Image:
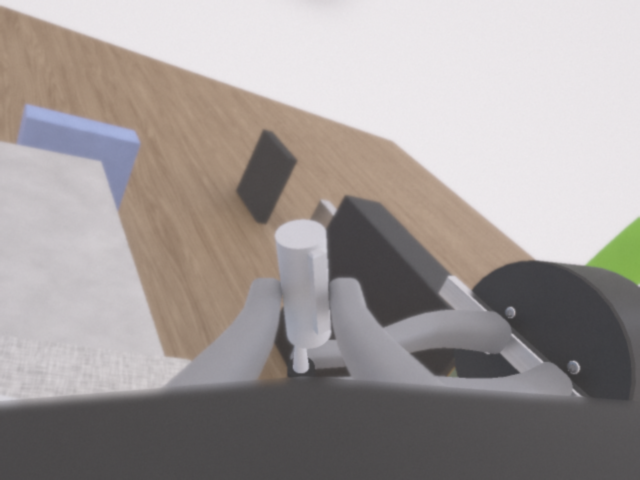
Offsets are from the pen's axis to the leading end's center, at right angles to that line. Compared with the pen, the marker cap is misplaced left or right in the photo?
Right

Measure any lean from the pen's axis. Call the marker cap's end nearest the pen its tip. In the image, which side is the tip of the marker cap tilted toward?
Right

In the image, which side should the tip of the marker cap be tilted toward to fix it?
Left

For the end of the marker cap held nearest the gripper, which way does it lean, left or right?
left
